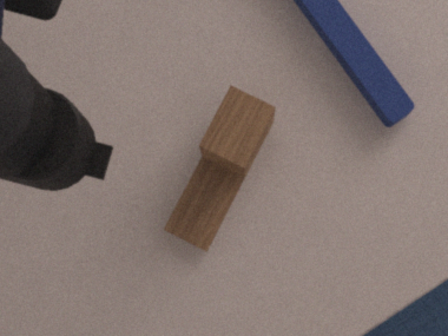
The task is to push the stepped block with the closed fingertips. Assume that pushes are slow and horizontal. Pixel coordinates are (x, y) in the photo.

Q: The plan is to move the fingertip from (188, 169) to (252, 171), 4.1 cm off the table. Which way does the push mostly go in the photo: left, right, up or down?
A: right

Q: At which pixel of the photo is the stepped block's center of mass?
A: (231, 147)

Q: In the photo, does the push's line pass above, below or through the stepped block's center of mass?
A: Below it

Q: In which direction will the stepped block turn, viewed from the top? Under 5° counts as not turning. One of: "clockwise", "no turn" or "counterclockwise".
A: counterclockwise
